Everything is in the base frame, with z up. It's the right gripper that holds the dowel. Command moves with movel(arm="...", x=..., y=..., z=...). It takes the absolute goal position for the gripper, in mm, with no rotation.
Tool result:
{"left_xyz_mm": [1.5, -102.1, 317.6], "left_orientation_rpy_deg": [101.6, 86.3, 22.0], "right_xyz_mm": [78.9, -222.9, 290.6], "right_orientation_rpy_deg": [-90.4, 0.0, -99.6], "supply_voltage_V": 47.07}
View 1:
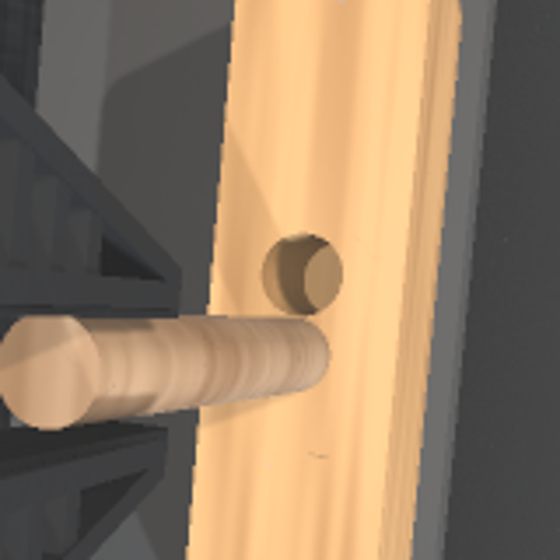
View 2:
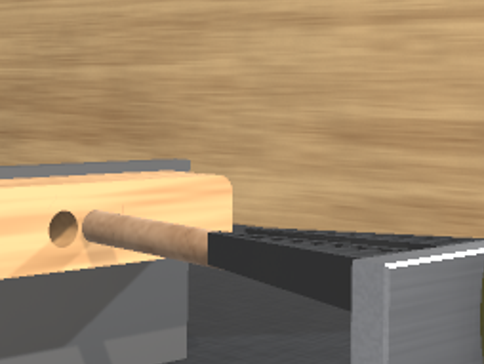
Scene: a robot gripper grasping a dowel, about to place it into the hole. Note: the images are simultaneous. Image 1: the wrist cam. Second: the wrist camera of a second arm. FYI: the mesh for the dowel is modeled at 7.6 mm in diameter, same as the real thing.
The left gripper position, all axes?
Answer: [1.5, -102.1, 317.6]
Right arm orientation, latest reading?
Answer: [-90.4, 0.0, -99.6]
